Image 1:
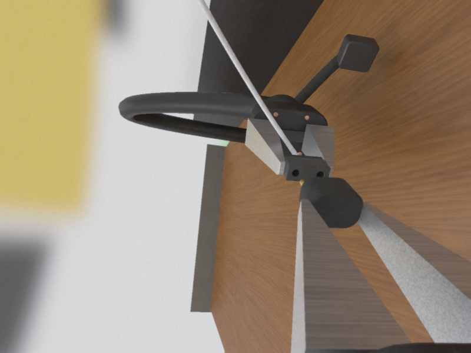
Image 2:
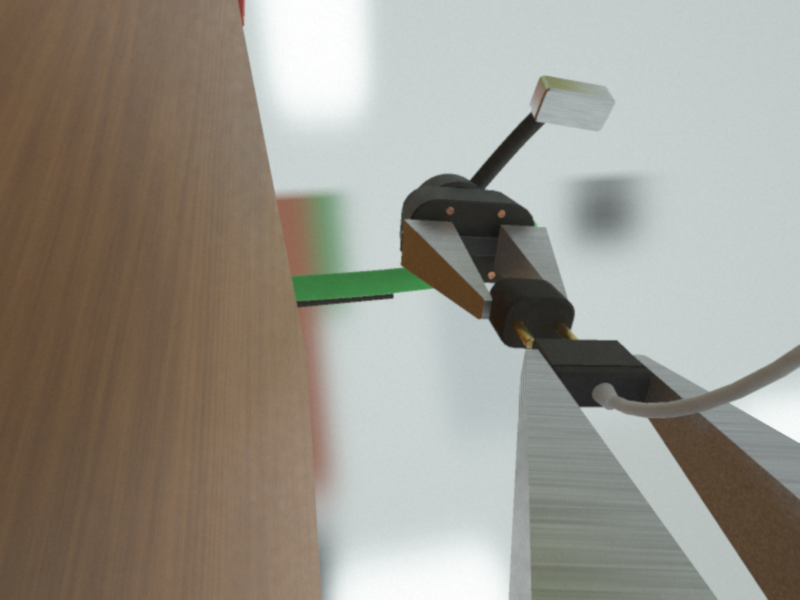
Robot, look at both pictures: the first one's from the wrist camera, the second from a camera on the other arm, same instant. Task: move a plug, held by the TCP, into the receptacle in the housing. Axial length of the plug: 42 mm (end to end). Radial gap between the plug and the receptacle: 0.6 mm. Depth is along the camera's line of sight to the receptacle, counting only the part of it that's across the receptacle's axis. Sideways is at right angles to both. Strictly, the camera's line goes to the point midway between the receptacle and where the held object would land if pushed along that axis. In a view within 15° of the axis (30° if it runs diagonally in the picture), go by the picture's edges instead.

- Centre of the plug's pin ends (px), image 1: (315, 181)
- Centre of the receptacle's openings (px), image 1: (308, 174)
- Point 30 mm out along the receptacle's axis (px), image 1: (320, 192)
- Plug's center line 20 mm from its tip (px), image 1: (324, 194)
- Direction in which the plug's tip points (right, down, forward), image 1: [-0.04, -0.42, 0.91]
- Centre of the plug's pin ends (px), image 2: (554, 344)
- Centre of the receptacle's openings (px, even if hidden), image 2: (572, 355)
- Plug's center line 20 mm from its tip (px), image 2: (535, 322)
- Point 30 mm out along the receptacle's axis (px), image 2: (543, 319)
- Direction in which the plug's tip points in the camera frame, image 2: [0.09, 0.40, -0.91]
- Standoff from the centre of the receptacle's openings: 10 mm
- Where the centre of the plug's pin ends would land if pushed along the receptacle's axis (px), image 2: (564, 358)
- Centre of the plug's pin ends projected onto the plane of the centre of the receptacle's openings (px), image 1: (311, 176)

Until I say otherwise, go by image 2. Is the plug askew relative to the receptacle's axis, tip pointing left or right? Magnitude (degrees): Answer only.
0.6 degrees right

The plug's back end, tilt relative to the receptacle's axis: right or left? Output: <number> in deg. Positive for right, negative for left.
-0.6

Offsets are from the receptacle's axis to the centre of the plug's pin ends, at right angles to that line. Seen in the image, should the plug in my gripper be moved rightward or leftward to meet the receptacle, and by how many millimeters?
Rightward, 3 mm

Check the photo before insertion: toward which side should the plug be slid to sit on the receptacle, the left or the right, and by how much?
The right, 3 mm

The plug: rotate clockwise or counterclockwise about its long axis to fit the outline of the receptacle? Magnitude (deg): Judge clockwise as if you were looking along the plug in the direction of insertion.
2.0 degrees clockwise
